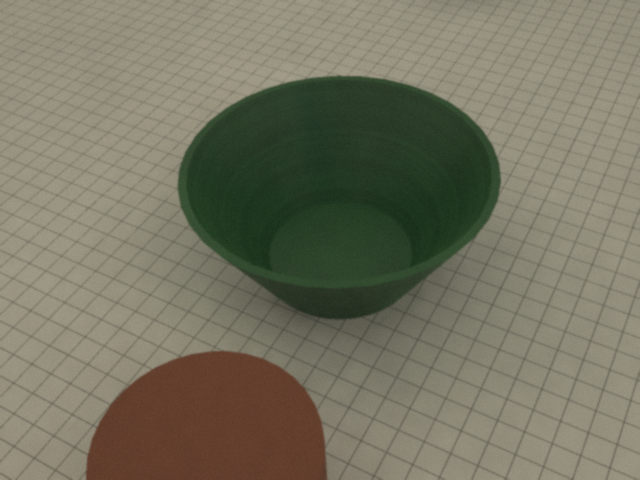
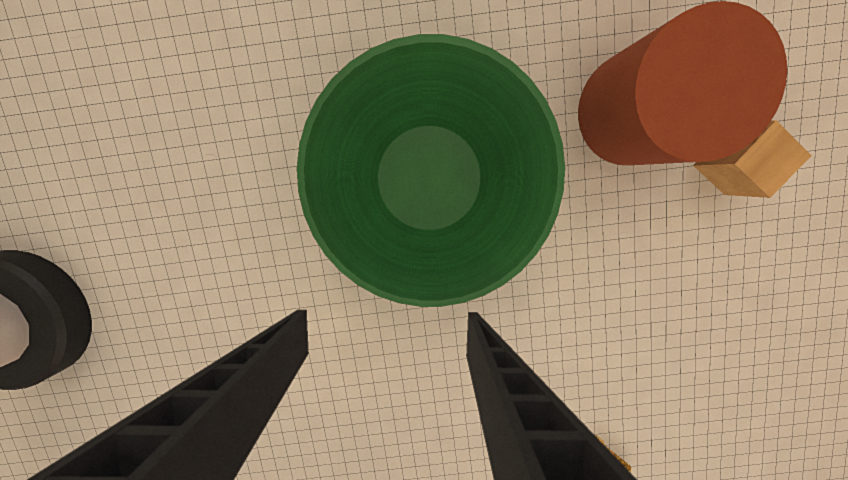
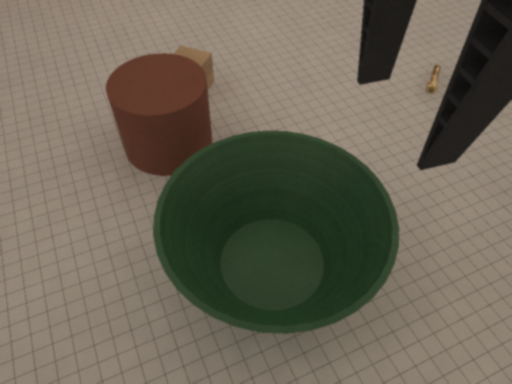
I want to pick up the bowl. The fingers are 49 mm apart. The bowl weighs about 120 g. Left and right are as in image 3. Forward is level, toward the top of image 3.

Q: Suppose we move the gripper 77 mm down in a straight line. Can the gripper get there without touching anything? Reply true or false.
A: false
